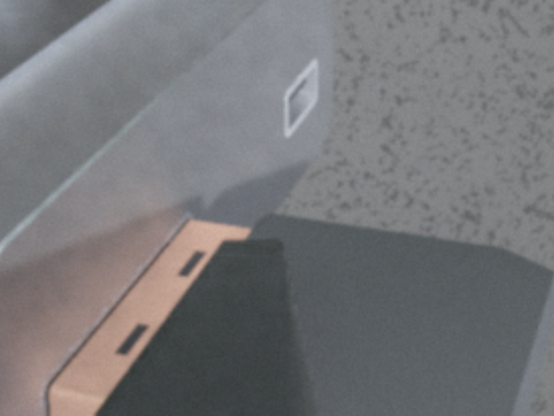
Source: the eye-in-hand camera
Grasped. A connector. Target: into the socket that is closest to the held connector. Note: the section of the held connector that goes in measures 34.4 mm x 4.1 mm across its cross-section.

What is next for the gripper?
It's lined up and straight, so push it straight in.
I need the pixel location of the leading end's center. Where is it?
(127, 311)
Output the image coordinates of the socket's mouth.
(125, 310)
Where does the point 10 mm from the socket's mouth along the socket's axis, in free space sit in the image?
(216, 326)
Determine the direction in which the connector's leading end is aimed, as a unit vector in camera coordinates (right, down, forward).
[-0.96, -0.09, 0.28]
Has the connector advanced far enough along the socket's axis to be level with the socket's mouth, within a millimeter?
Yes
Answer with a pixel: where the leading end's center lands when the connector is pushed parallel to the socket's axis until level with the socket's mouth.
(125, 310)
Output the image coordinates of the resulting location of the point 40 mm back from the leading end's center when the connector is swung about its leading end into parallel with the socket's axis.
(511, 378)
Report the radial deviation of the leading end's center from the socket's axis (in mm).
0.0 mm
